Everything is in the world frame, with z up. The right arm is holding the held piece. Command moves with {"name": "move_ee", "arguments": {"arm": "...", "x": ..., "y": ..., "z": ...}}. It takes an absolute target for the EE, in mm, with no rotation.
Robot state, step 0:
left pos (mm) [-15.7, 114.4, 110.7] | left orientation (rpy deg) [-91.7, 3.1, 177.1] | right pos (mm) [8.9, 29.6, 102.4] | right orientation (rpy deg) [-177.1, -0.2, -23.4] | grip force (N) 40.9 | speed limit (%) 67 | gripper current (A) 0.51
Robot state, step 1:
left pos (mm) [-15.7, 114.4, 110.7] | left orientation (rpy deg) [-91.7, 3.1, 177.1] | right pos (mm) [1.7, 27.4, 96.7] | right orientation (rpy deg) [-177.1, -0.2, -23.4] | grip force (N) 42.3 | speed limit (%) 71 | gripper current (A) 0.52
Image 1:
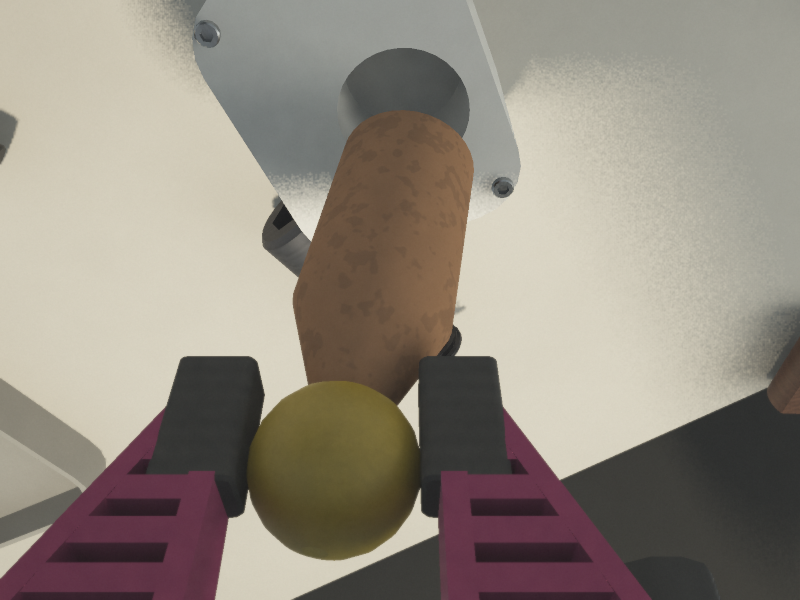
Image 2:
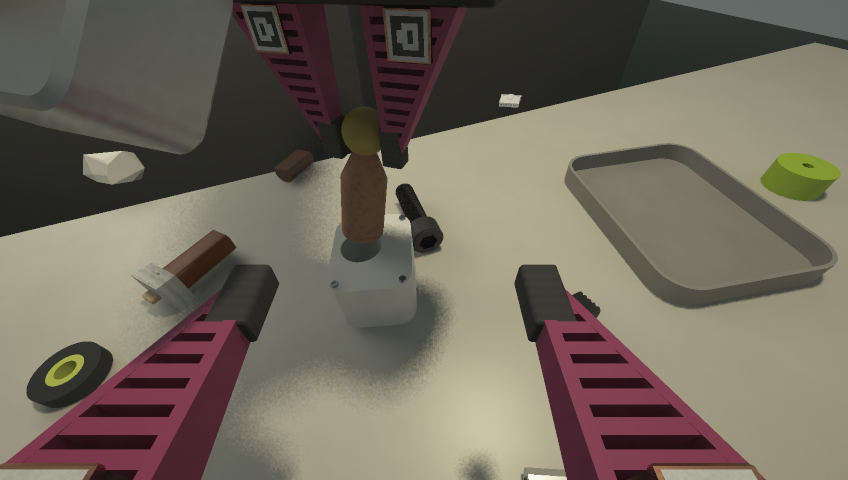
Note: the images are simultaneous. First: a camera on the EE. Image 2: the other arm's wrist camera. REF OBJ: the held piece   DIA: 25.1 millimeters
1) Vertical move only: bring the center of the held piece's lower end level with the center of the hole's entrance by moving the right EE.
{"name": "move_ee", "arguments": {"arm": "right", "x": 1.7, "y": 27.4, "z": 89.3}}
